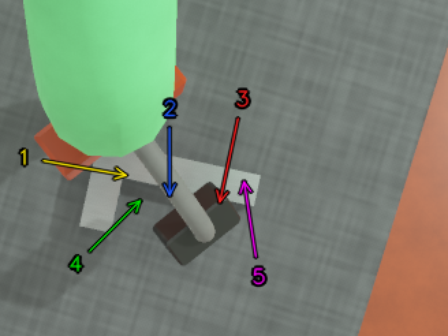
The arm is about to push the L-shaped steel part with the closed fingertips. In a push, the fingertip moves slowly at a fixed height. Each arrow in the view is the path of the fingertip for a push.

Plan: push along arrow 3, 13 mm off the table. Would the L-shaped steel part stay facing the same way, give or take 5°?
No
